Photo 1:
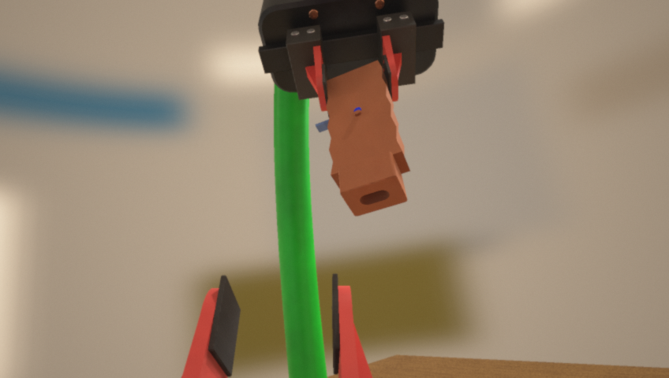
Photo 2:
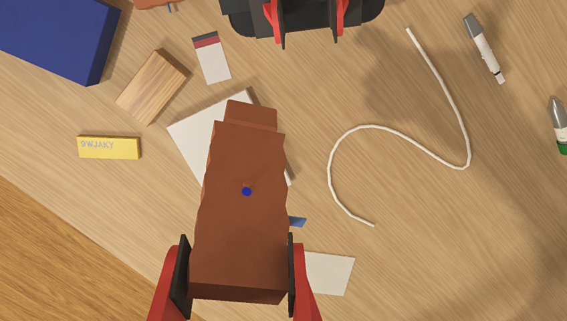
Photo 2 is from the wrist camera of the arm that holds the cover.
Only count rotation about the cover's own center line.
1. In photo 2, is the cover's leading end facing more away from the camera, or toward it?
away

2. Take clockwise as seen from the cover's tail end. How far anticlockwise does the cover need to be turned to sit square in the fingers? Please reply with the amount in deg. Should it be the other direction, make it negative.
16

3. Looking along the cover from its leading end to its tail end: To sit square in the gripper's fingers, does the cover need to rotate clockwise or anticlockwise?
clockwise

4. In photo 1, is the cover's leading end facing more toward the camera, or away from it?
toward

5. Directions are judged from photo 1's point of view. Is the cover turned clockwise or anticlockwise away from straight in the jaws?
anticlockwise
